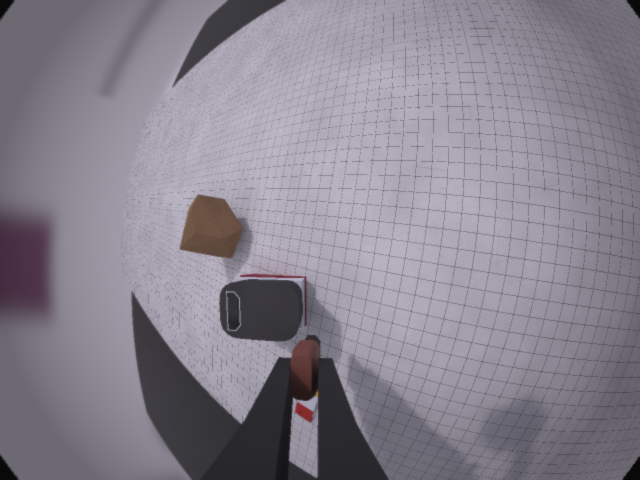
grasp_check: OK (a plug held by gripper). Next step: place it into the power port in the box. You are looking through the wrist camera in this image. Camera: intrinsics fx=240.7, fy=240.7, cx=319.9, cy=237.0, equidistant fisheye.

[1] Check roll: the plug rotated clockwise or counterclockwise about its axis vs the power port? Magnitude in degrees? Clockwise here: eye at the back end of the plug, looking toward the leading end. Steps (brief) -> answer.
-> Across its leading end, its midline runs from (308, 352) to (320, 353)
Matched to the power port, that would run from (308, 352) to (320, 353)
So it's rolled about 0°
Answer: 0°
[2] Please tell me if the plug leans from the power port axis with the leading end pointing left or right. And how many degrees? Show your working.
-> Leading end at (314, 353)
30 mm back along its center line: (303, 375)
If it were straight, that would be at (312, 376)
The difference has a component of 9.6 px left
At about 2.19 px/mm, that's 9.6 / 2.19 = 4.4 mm
Its back end leans asin(4.4 / 30) = 8° that way, so its leading end points right
Answer: Right, 8°
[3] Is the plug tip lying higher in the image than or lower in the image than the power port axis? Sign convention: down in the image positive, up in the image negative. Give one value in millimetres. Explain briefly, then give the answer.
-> Leading end at (314, 353), power port at (233, 311)
Gap along the axis ≈ 2.7 mm
Pushed straight in, it lands at (314, 351)
Its miss has a component of 36.4 px down in the image
Scale that way ≈ 1.6 px/mm
Offset = 36.4 / 1.6 = 22.7 mm
Answer: 22.7
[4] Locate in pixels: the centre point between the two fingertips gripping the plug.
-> (306, 366)
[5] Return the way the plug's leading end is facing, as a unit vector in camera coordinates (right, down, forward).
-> [0.15, 0.11, 0.98]
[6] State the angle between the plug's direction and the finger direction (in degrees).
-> 29°
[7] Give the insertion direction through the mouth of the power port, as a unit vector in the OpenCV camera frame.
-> [0.00, 0.10, 0.99]
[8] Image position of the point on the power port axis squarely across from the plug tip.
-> (231, 312)
